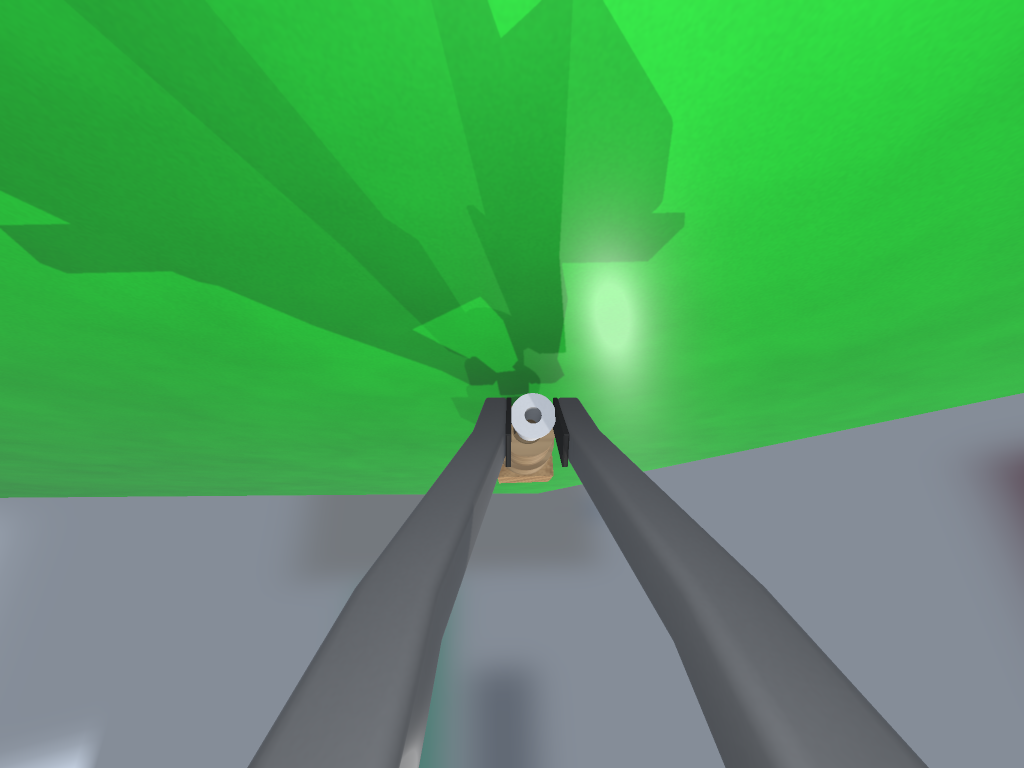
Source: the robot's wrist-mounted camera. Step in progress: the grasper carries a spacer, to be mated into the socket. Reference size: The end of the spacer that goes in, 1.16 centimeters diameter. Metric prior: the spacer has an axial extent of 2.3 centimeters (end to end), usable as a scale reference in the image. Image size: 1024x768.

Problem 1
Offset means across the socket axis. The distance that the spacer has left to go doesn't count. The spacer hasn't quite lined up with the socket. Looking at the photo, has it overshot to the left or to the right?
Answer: It has overshot to the right.

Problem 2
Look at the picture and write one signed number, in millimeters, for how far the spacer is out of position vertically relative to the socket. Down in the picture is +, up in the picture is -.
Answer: +0.9 mm

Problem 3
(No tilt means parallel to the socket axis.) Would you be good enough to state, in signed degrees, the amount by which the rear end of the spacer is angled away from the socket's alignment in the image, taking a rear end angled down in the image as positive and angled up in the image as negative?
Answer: +5°
